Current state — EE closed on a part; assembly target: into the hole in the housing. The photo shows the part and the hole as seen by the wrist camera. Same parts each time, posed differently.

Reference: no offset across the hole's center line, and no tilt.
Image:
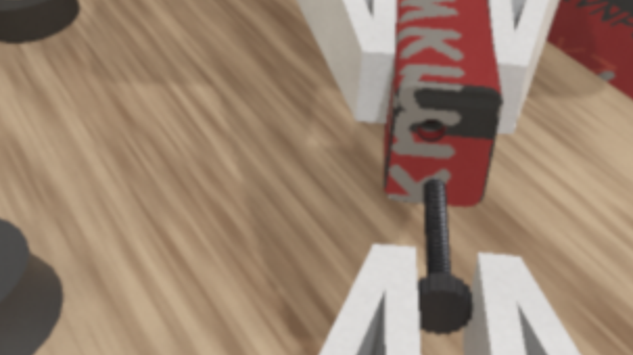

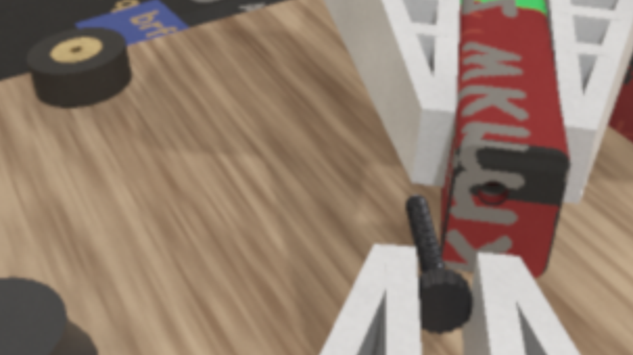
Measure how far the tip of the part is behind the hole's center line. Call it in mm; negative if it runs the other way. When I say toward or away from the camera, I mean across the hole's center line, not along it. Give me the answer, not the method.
0.9
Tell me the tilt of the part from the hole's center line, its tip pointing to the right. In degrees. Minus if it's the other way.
-10
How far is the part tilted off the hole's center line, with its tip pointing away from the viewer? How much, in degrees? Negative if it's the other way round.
4

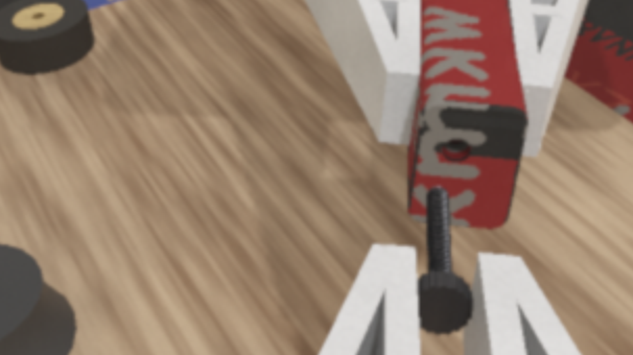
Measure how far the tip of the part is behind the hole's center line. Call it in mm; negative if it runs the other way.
-0.6
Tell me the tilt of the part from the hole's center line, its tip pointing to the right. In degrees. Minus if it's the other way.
0
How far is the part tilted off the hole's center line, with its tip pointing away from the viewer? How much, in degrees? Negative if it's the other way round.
3
